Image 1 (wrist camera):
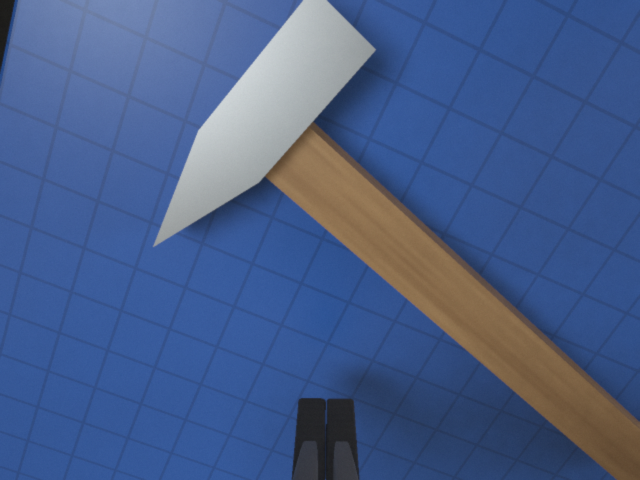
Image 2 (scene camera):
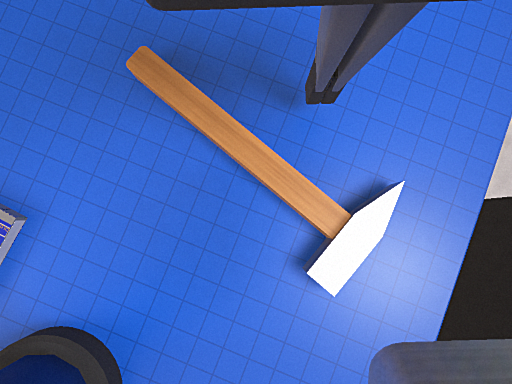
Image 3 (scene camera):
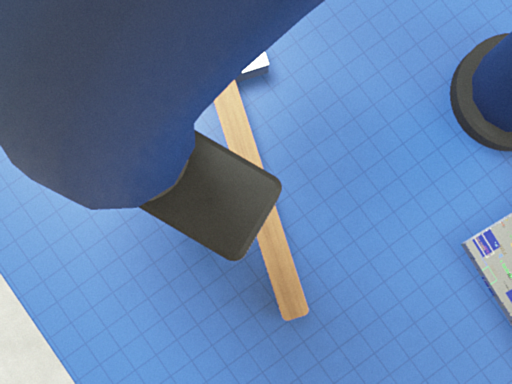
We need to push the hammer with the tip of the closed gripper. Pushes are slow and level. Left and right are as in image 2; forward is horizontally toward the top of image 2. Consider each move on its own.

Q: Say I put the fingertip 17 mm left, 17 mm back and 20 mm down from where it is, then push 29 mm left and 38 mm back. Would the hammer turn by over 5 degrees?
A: Yes.

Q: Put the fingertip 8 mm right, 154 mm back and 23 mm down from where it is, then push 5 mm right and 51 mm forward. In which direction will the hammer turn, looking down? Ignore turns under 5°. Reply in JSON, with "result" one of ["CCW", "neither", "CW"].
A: {"result": "neither"}

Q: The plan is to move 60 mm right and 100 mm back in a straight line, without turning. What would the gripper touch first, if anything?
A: Nothing

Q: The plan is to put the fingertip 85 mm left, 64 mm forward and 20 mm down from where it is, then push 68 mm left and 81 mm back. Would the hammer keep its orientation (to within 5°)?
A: No

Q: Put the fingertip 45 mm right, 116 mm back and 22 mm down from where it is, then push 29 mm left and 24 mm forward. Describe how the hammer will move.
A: It slides along with almost no turn.

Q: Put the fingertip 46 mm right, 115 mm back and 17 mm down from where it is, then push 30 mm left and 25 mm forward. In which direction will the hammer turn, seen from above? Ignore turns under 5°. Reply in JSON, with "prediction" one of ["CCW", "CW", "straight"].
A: {"prediction": "straight"}
